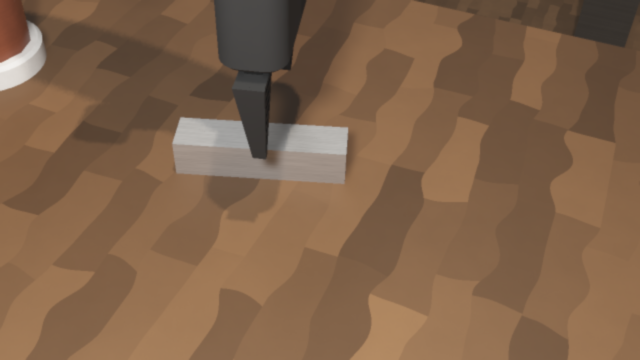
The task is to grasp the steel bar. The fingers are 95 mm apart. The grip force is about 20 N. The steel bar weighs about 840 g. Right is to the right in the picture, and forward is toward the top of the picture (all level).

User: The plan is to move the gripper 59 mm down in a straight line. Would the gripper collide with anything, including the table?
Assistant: Yes
